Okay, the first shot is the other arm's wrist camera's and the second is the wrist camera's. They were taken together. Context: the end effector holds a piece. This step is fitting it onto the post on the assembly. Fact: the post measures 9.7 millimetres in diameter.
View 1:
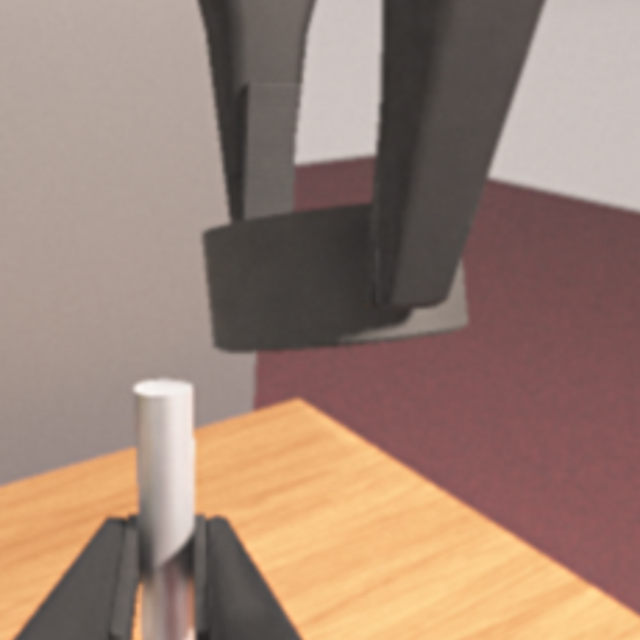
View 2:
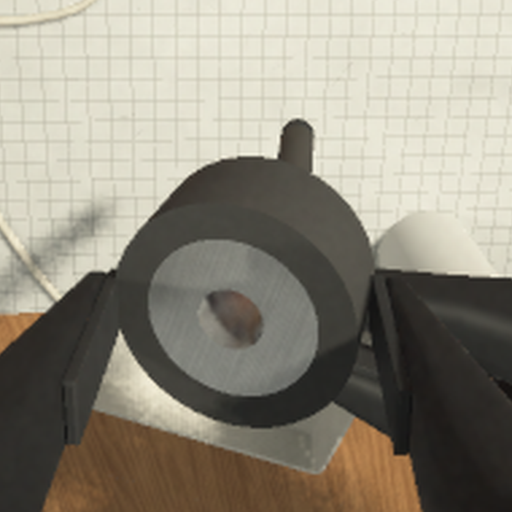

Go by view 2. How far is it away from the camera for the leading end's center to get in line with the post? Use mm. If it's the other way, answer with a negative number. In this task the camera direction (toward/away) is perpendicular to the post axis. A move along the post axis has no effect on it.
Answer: +32.7
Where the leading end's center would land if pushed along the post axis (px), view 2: [265, 245]
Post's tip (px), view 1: [163, 387]
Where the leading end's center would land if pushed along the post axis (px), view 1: [335, 368]
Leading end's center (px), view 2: [263, 258]
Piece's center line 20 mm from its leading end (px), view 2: [232, 315]
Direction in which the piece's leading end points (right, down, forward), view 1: [0.11, 0.99, 0.04]
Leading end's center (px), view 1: [336, 338]
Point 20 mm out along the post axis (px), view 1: [160, 269]
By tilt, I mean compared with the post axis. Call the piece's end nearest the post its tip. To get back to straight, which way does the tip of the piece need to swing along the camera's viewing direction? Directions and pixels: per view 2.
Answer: Away from the camera
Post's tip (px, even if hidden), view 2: [267, 383]
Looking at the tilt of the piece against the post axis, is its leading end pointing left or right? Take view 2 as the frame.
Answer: Right
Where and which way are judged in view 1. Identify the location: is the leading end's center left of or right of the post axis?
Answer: Right
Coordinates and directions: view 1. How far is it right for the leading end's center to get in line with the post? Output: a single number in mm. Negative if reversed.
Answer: -29.9
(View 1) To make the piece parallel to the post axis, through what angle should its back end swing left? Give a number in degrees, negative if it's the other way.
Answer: -6
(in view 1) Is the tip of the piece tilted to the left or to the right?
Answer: The tip is tilted to the right.
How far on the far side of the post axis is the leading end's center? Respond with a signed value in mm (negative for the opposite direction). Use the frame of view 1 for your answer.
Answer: +14.0
